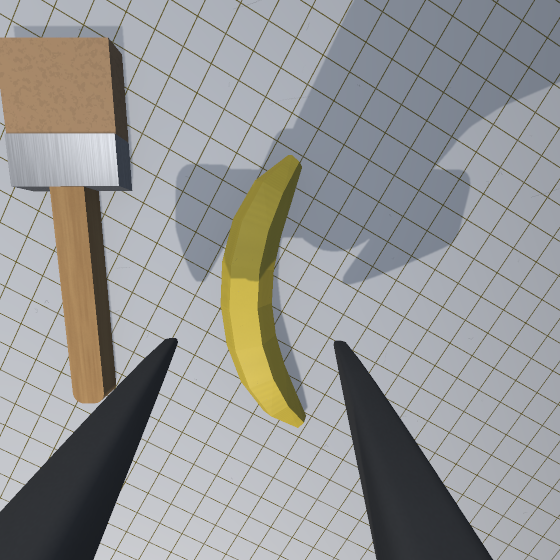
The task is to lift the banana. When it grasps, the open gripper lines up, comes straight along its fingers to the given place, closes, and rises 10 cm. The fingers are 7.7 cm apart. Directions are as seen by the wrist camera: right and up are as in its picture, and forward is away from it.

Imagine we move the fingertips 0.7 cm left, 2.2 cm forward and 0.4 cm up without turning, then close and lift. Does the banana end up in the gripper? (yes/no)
yes

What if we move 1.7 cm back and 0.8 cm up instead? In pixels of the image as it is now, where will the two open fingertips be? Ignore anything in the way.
[162, 331] and [341, 334]

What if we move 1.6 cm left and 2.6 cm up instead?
[145, 287] and [301, 290]
